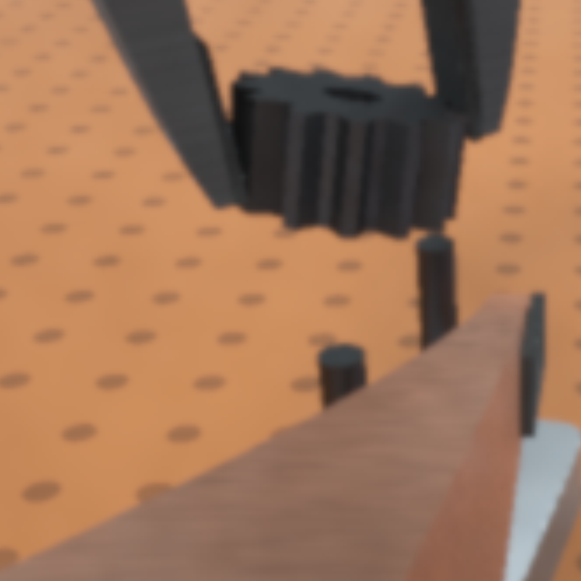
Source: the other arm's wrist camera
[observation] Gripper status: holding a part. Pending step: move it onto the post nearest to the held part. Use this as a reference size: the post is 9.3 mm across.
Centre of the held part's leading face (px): (343, 203)
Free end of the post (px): (341, 354)
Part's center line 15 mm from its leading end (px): (350, 121)
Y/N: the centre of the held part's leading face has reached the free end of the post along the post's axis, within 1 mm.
No
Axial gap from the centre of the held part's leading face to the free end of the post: 30.6 mm
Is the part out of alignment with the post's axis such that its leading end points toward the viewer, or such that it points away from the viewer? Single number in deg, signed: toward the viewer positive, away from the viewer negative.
4.4
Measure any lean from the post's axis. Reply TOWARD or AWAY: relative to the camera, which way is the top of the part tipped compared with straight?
AWAY
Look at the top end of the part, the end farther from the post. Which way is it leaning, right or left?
Right
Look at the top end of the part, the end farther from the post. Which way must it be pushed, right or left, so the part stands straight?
Left
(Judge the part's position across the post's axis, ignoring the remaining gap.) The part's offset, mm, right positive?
2.7 mm
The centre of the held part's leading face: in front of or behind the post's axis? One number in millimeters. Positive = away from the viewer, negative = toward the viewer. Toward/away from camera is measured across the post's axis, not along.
0.6
